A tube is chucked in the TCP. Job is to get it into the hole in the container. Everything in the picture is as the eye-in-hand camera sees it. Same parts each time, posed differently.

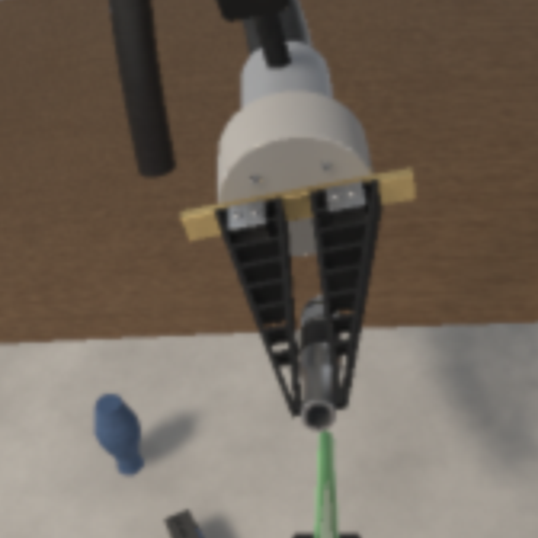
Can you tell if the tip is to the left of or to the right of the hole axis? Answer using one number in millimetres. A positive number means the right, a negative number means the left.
3

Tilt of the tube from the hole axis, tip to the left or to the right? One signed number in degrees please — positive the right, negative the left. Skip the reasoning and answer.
0

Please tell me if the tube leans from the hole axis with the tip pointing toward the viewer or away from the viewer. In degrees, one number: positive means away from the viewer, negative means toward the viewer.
17
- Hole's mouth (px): (318, 416)
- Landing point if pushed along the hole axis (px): (326, 414)
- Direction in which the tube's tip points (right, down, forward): [0.00, -0.10, 0.99]

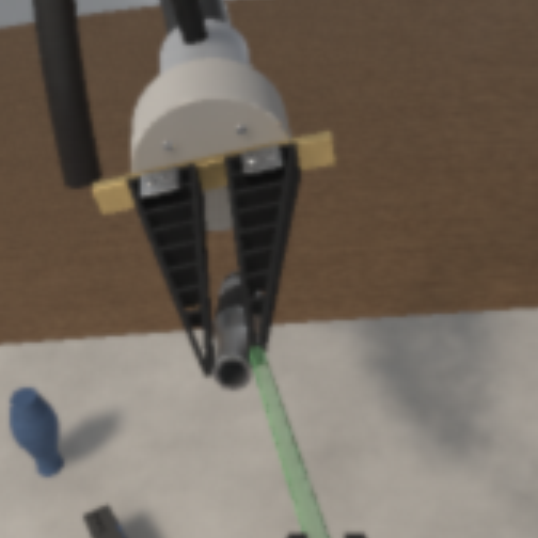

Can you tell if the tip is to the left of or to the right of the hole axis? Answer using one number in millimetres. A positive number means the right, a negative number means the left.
8

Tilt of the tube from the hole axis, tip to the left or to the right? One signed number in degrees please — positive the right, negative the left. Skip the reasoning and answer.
-7

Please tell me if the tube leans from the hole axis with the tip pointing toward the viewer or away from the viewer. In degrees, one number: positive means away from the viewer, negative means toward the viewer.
-1
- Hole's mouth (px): (232, 373)
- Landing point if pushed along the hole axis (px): (257, 352)
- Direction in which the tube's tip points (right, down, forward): [-0.19, -0.36, 0.91]

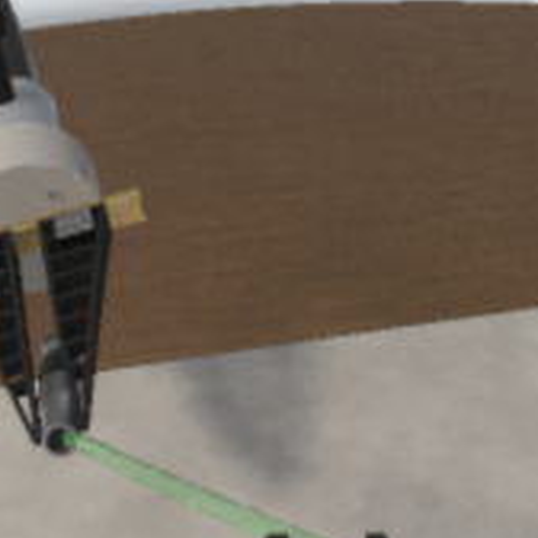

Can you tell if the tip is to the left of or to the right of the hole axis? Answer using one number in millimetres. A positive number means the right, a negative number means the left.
3

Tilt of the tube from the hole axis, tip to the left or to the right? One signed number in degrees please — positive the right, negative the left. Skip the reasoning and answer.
-25

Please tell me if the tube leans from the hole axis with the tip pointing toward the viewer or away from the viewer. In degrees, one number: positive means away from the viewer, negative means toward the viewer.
10
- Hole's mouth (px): (60, 441)
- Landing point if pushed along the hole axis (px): (69, 410)
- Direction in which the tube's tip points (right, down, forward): [-0.68, -0.12, 0.72]

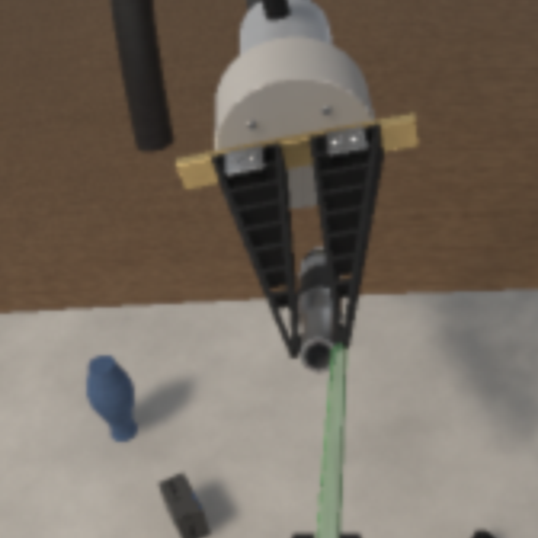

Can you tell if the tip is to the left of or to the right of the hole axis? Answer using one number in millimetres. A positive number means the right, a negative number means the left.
7

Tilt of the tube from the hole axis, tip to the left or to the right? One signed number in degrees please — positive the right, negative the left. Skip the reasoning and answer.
2

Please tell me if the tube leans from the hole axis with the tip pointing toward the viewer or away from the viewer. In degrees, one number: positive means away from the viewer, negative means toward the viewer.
1
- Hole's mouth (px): (318, 356)
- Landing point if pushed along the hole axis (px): (338, 343)
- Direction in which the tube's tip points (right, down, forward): [0.04, -0.37, 0.93]

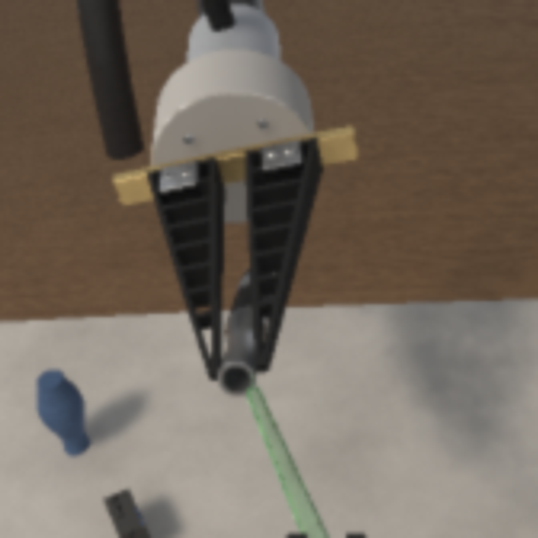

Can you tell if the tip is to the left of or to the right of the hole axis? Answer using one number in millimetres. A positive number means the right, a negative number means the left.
7

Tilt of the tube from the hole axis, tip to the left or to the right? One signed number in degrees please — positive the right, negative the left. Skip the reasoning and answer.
-10

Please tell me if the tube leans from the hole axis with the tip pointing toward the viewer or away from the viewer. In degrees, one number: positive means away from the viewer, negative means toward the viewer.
11
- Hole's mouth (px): (236, 379)
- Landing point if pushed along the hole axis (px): (254, 389)
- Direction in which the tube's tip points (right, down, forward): [-0.20, -0.24, 0.95]

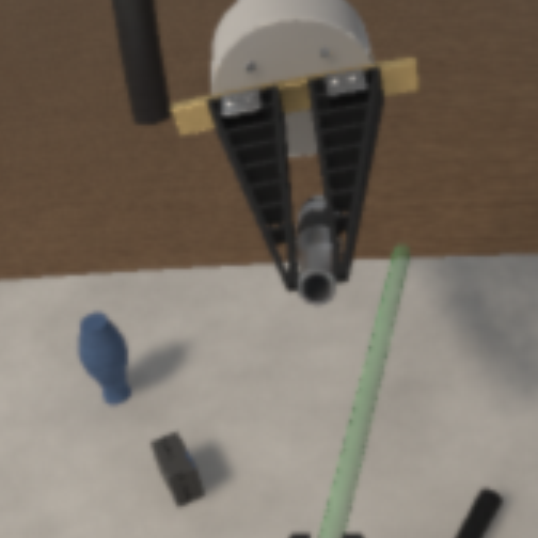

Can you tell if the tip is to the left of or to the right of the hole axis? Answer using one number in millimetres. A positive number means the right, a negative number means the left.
30

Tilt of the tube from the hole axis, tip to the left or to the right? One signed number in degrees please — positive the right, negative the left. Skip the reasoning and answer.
14

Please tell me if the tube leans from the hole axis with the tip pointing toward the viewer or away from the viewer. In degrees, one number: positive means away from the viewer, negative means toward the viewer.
-16
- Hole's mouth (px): (316, 287)
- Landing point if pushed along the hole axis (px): (398, 242)
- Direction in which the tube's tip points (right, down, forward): [0.20, -0.64, 0.74]

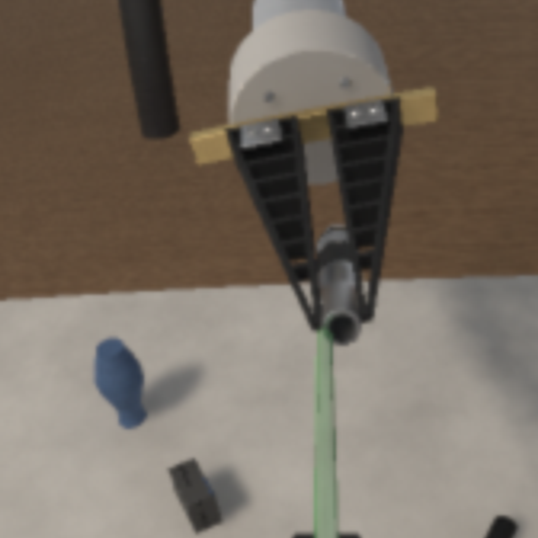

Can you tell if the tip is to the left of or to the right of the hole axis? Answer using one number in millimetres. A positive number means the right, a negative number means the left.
-6

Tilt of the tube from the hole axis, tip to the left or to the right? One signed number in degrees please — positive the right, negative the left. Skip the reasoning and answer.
0

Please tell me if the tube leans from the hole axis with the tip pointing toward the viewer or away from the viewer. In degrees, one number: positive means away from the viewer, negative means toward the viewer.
-2
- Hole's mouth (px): (342, 328)
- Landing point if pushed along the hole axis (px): (324, 334)
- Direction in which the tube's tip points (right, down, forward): [0.00, -0.41, 0.91]

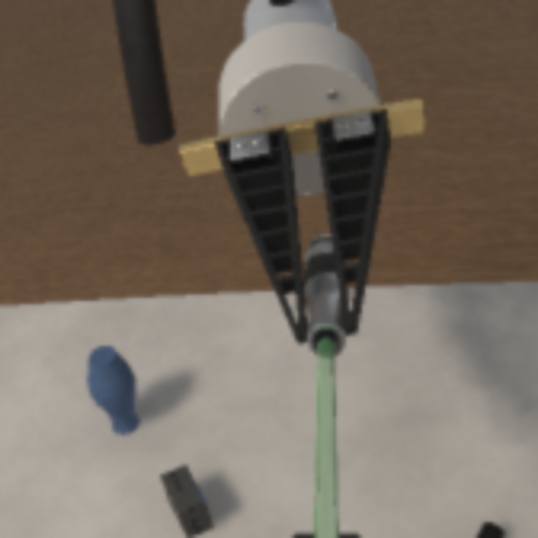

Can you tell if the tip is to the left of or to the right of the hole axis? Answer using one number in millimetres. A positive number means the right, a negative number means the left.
0

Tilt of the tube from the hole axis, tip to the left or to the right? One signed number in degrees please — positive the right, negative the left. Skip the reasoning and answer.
0

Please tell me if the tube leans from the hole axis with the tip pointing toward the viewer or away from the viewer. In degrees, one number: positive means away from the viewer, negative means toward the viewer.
0
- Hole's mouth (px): (326, 341)
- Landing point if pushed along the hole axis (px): (326, 341)
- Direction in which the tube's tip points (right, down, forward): [0.00, -0.38, 0.92]
